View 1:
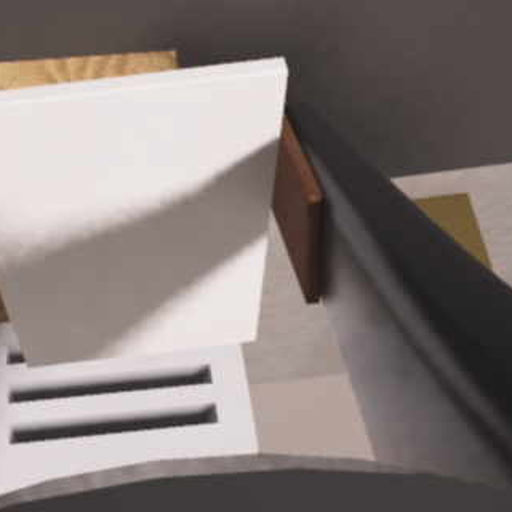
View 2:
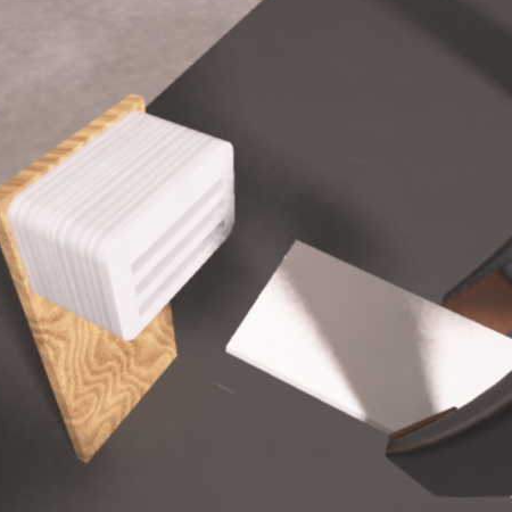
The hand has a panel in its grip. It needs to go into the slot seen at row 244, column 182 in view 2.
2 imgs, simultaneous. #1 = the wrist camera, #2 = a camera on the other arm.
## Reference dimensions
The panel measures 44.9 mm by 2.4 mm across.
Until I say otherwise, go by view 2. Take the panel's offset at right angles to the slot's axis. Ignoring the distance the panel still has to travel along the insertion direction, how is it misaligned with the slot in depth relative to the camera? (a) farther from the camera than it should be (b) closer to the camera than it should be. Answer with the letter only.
b

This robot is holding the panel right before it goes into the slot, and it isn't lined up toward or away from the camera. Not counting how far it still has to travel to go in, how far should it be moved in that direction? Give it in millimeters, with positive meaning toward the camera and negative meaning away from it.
-5 mm

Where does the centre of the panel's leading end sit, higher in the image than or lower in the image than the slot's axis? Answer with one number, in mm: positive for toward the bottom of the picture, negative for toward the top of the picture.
3

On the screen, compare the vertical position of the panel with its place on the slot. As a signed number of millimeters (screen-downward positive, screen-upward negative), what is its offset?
+3 mm

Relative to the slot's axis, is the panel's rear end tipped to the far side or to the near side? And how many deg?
10° to the far side

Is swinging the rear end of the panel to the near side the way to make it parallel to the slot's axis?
yes

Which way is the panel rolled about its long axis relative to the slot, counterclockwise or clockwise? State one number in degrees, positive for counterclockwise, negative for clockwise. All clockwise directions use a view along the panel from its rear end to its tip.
0
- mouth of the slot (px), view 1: (110,383)
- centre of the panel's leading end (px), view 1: (141,349)
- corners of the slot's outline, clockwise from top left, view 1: (7,383), (209,363), (212,383), (7,404)
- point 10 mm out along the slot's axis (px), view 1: (110,372)
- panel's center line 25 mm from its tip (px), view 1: (133,288)
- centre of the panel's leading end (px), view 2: (263,291)
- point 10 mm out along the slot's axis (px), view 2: (209,255)
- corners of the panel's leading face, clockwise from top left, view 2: (296,239), (294,245), (225,350), (226,345)
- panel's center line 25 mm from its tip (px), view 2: (343,330)
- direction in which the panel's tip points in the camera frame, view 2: [-0.89, -0.41, 0.20]
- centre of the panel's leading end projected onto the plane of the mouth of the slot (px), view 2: (171,251)
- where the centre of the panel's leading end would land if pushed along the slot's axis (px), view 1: (135,388)

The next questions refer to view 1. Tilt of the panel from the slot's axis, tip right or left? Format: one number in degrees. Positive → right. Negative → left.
5

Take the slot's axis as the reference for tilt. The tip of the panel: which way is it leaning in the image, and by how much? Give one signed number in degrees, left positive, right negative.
-5°
